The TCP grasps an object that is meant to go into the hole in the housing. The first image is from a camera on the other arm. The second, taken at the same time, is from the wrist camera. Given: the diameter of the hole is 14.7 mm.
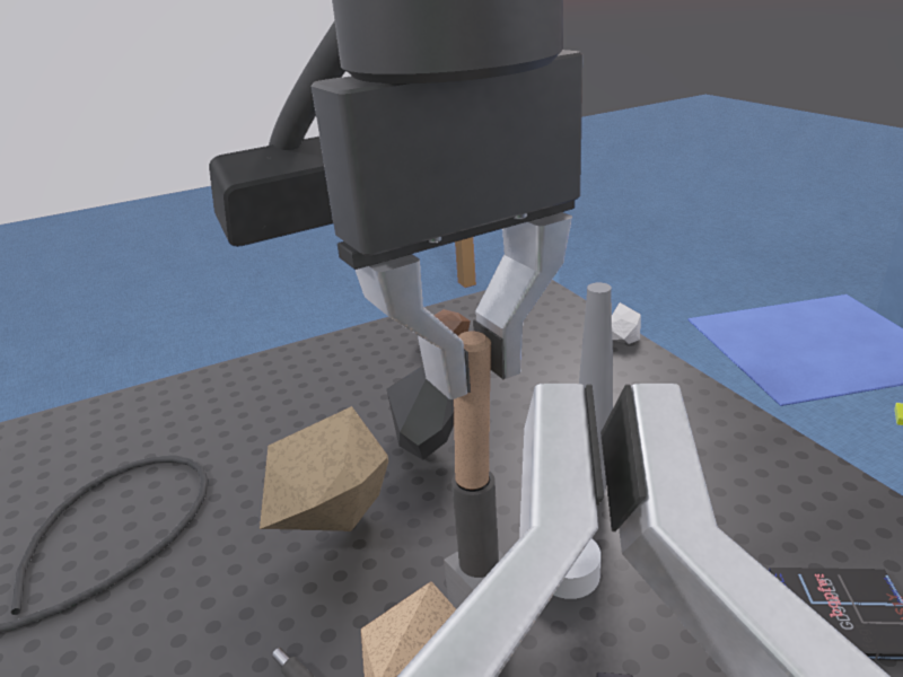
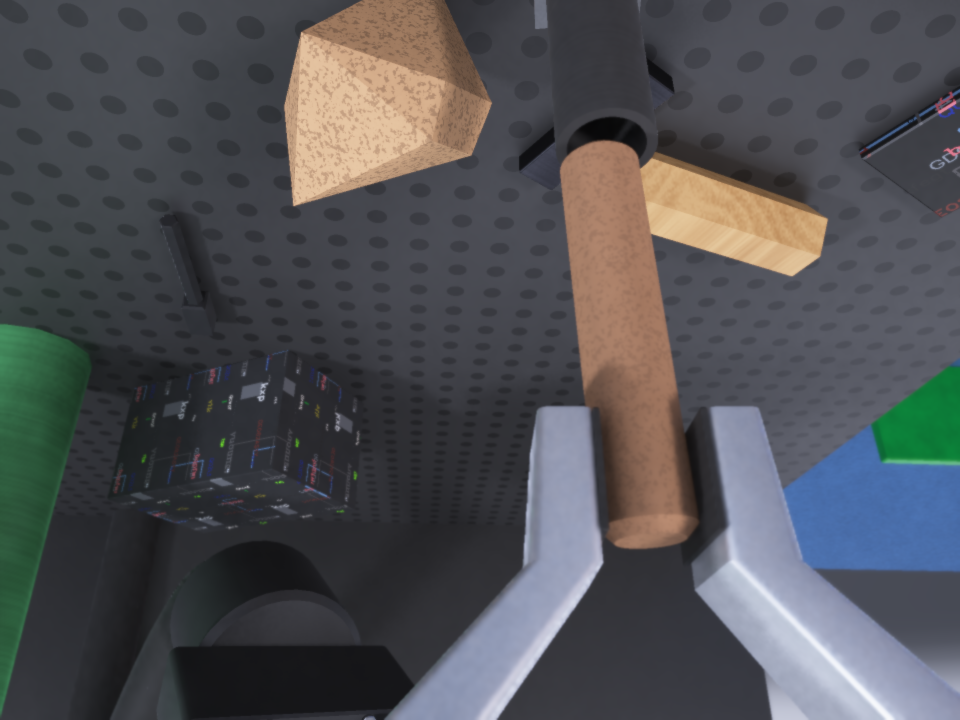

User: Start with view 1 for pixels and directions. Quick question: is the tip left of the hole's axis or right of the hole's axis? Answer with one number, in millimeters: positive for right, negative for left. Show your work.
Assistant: Tip at [472, 480], hole at [473, 480]
Gap along the axis ≈ 1.6 mm
Pushed straight in, it lands at [472, 483]
Its miss has a component of 1.2 px left
Scale that way ≈ 2.32 px/mm
Offset = 1.2 / 2.32 = 0.5 mm
Answer: -0.5
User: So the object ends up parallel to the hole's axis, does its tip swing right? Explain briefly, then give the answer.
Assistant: Tip at [472, 480]
50 mm back along its center line: [471, 383]
If it were straight, that would be at [464, 382]
The difference has a component of 6.9 px right
At about 2.54 px/mm, that's 6.9 / 2.54 = 2.7 mm
Its rear end leans asin(2.7 / 50) = 3° that way, so its tip points left
Answer: Yes
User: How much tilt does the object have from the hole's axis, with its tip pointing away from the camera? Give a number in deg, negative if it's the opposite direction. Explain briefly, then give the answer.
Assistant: If it were straight, the object would be seen about 50° from end-on
It's seen about 49° from end-on
Its rear end leans 50 - 49 = 1° towards the camera, so its tip points away from the camera
Answer: 1
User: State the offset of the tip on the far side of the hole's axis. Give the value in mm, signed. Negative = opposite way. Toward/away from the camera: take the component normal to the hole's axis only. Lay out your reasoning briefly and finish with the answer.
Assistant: View 1: tip at [472, 480], hole at [473, 480]
View 2: tip at [597, 159], hole at [606, 146]
Let g be the gap along the axis, d the offset away from view 1's camera, and s the offset to the right in view 1
s ≈ -0.5 mm
In view 1 it looks -0.1 mm out along the axis: 0.76 g + 0.65 d = -0.1
In view 2 it looks 2.1 mm out along the axis: 0.73 g - 0.51 d + 0.46 s = 2.1
Solving: g = 1.7 mm, d = -2.1 mm
Answer: -2.1
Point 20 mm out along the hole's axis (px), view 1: [470, 443]
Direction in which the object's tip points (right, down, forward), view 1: [0.02, 0.87, 0.50]
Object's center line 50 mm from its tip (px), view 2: [632, 409]
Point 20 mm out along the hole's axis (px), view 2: [615, 233]
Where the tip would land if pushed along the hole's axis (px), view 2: [597, 153]
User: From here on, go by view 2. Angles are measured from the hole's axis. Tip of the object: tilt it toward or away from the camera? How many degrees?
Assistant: Away, 3°
